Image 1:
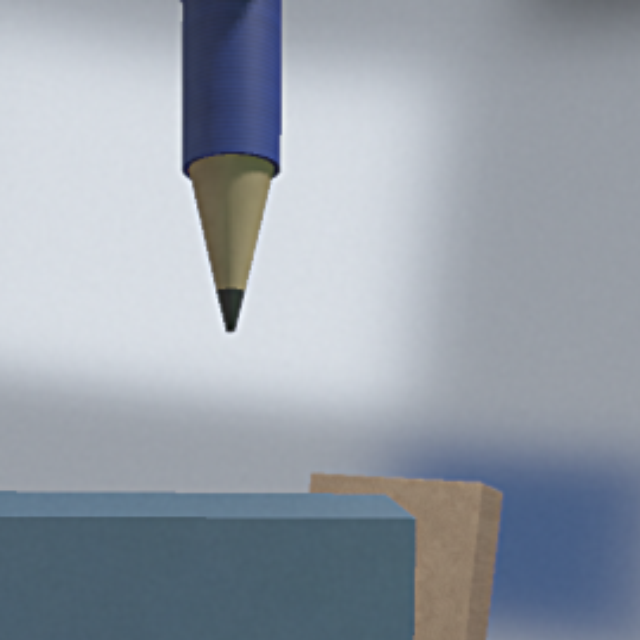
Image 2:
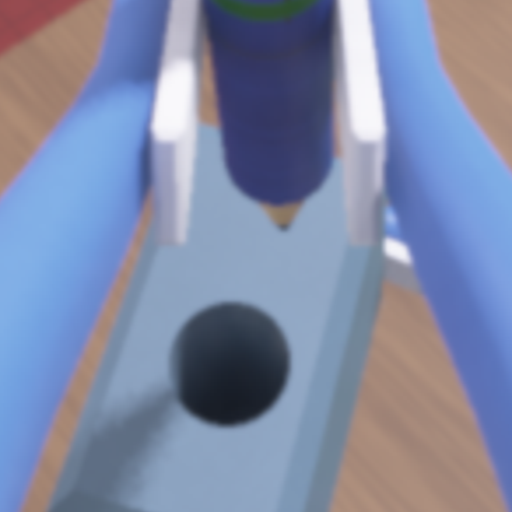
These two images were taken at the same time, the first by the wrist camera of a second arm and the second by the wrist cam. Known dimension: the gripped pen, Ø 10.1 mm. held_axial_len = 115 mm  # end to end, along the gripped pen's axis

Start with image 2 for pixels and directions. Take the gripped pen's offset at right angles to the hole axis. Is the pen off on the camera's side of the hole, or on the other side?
the other side

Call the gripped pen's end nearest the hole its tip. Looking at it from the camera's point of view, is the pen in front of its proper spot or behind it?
behind

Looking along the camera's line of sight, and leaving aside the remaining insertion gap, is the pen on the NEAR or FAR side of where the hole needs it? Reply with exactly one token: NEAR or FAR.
FAR

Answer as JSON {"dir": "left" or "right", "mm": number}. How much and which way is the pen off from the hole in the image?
{"dir": "right", "mm": 7}

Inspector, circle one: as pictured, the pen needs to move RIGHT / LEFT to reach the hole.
Left
